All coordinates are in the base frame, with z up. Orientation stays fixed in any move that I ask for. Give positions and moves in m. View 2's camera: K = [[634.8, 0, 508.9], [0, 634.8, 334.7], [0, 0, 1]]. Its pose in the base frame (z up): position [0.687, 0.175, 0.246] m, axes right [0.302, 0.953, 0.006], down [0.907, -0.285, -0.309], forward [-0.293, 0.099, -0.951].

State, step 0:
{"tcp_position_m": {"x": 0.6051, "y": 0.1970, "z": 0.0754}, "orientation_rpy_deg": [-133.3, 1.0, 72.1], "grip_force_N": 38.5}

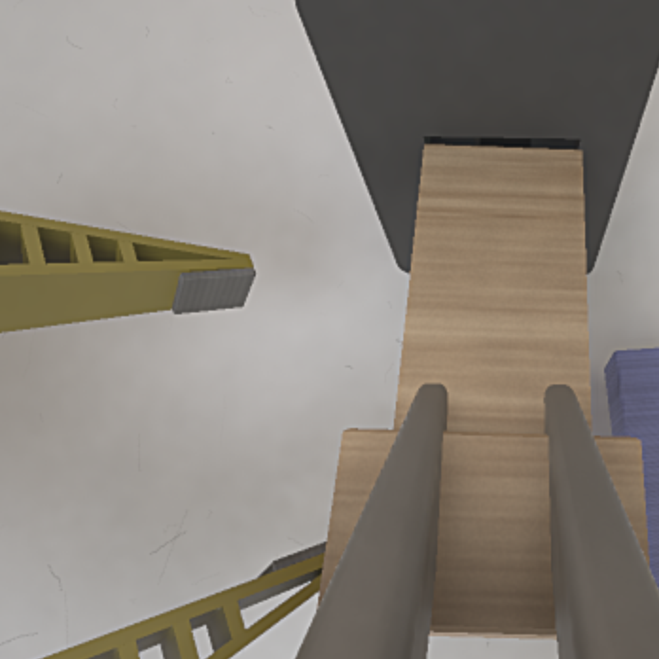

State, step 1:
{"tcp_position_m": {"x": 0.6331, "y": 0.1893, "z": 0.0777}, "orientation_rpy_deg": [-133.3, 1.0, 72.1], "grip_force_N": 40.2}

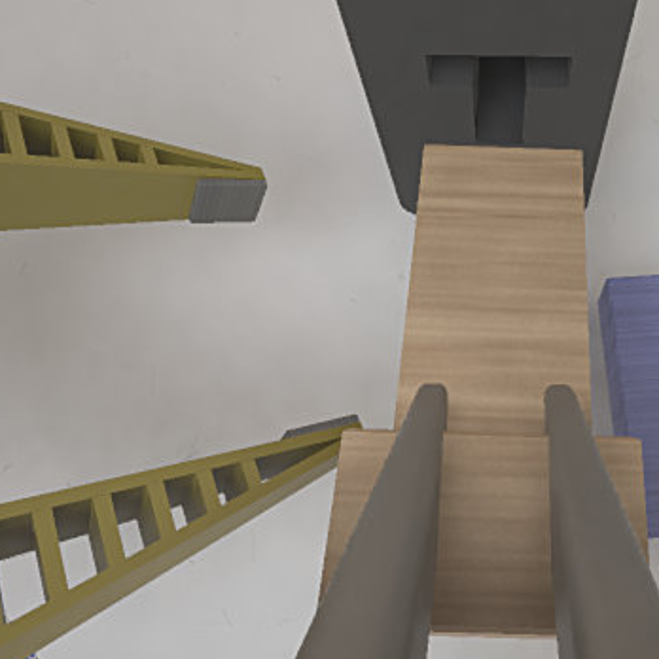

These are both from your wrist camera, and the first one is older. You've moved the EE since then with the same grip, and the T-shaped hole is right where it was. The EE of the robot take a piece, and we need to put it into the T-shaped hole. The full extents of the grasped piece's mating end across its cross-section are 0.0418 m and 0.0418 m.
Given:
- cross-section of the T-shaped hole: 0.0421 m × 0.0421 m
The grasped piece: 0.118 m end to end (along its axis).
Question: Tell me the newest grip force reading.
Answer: 40.2 N

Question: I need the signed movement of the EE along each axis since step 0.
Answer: {"x": 0.0280, "y": -0.0077, "z": 0.0023}
